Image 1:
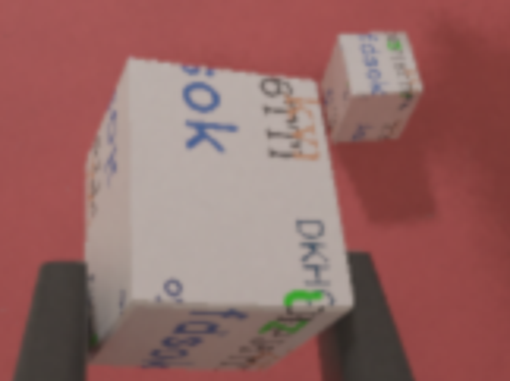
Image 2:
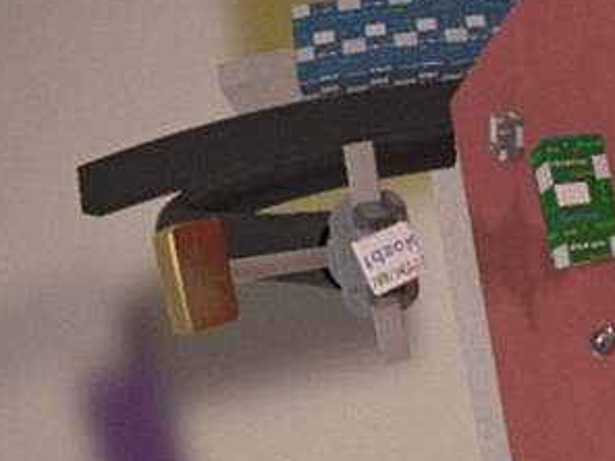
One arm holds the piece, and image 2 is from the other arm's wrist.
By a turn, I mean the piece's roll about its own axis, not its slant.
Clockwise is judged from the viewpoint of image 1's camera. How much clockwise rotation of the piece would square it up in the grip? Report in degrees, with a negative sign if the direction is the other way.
-13
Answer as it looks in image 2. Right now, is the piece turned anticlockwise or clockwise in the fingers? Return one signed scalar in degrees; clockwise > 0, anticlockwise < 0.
-13
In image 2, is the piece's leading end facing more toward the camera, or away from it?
Toward
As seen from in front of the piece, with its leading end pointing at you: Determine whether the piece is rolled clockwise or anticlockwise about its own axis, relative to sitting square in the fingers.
Anticlockwise
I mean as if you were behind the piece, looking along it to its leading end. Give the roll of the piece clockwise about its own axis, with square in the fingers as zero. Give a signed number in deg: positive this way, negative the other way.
13
